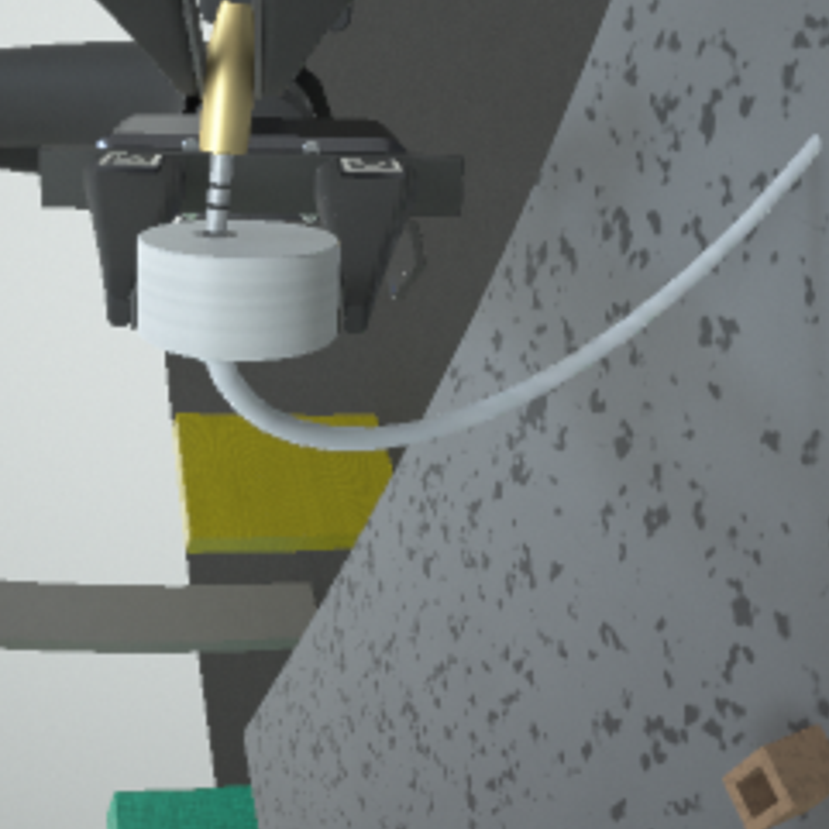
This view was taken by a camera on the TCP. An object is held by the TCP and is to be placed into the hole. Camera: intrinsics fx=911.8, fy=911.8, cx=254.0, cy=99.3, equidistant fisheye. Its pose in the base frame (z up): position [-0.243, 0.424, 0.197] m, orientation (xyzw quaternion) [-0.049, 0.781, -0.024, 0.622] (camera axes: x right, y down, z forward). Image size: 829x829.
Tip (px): x=215, y=232
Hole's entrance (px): x=214, y=234
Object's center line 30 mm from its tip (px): x=232, y=54
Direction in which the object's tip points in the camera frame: [-0.10, 0.99, 0.05]
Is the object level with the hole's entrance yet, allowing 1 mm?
Yes
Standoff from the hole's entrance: 0.2 mm
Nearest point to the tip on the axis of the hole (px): x=214, y=232
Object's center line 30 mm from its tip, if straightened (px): x=218, y=54
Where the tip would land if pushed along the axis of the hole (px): x=215, y=234
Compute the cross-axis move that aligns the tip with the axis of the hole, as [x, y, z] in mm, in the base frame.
[0.1, 0.0, 0.1]
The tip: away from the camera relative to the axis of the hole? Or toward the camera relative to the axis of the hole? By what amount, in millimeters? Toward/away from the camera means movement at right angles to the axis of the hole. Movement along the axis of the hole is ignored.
Hard to tell from this view: somewhere between 5.0 mm toward and 9.0 mm away. I'd look again from closer, or from another side.
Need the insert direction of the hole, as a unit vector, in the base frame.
[0.00, 1.00, -0.09]
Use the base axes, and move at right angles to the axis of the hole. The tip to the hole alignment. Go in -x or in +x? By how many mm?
Hard to tell from this view: probably between 7.0 mm -x and 3.0 mm +x. I'd look again from closer, or from another side.
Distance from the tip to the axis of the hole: 0.2 mm
